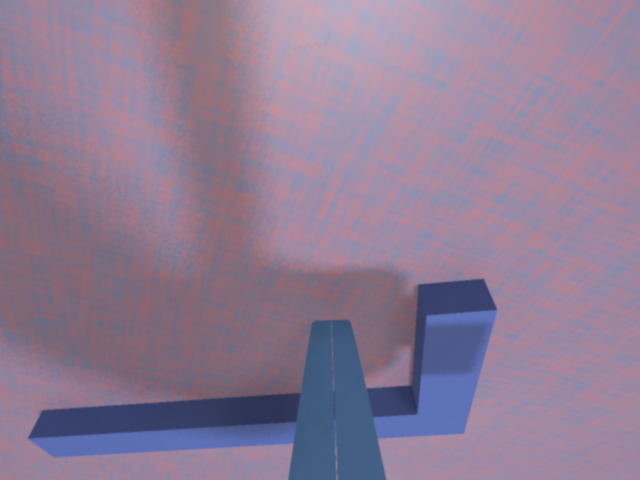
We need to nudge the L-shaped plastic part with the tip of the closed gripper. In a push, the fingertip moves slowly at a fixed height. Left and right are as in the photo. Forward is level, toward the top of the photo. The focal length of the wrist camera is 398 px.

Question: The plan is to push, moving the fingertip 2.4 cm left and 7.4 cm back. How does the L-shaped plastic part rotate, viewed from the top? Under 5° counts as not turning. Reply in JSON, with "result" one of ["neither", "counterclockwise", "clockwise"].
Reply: {"result": "neither"}

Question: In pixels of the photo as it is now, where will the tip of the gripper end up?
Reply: (270, 431)
